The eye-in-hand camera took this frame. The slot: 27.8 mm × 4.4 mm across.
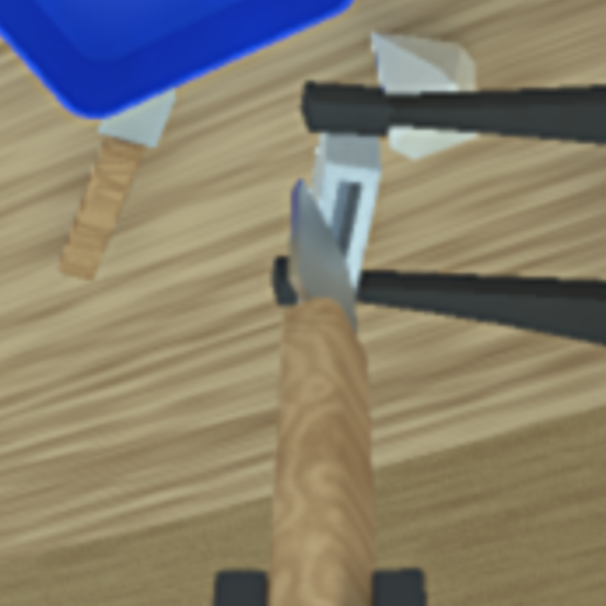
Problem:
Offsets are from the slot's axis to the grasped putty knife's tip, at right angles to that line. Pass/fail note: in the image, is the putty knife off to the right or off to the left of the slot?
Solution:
Off to the left
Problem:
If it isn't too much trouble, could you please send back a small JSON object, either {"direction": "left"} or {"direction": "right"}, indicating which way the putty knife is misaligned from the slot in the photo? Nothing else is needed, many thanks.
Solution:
{"direction": "left"}
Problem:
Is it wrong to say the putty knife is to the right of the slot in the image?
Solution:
Yes
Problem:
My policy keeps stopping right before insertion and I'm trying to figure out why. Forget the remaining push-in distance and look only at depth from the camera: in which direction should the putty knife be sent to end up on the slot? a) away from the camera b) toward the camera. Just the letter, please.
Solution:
a
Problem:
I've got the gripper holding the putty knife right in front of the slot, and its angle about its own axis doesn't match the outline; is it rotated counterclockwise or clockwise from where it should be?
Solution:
It's rotated 33° counterclockwise from where it should be.
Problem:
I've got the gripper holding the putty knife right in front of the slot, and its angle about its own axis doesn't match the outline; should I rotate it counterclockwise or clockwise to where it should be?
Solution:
Rotate it 33° clockwise.
